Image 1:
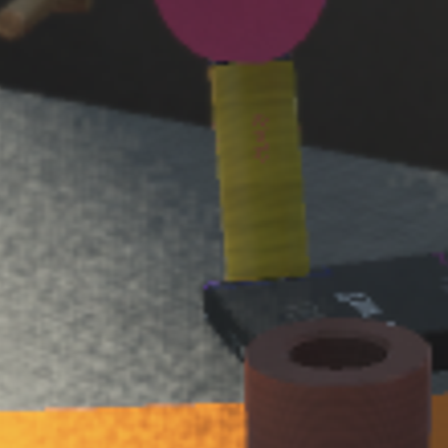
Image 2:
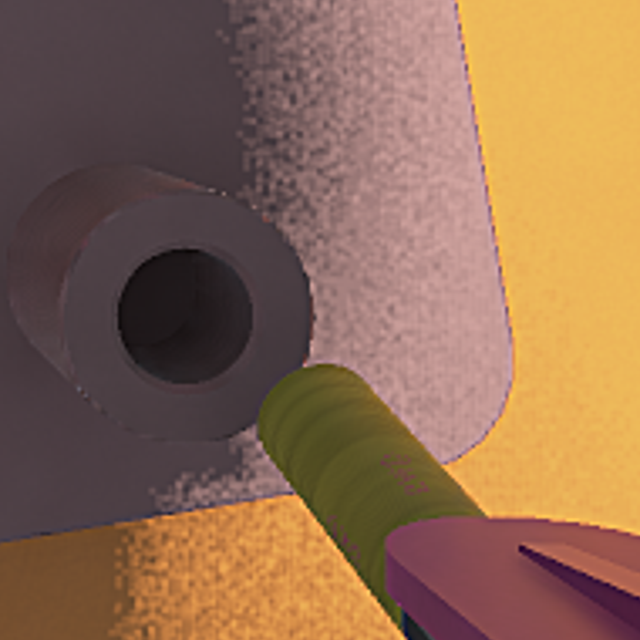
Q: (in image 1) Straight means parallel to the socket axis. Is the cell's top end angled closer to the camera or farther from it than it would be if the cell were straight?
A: It's angled farther from the camera.
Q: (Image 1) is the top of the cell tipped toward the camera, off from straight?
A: no
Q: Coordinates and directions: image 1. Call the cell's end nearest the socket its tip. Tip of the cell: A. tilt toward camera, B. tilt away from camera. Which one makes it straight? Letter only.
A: B
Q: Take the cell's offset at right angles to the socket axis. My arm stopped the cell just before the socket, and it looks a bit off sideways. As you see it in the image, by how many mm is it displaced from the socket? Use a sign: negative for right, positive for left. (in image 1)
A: +8 mm
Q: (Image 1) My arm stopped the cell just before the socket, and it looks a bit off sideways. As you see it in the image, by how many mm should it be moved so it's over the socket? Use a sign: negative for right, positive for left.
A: -8 mm
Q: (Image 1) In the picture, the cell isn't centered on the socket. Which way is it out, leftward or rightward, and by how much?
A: Leftward, 8 mm
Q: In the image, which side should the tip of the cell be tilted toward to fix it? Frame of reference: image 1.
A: Left
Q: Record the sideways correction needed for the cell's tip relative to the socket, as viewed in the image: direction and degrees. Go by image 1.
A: Left, 3°
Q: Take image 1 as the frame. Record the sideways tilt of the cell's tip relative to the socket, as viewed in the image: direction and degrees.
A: Right, 3°
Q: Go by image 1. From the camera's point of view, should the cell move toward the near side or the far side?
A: Toward the near side.
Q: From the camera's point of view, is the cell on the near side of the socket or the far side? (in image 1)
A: The far side.
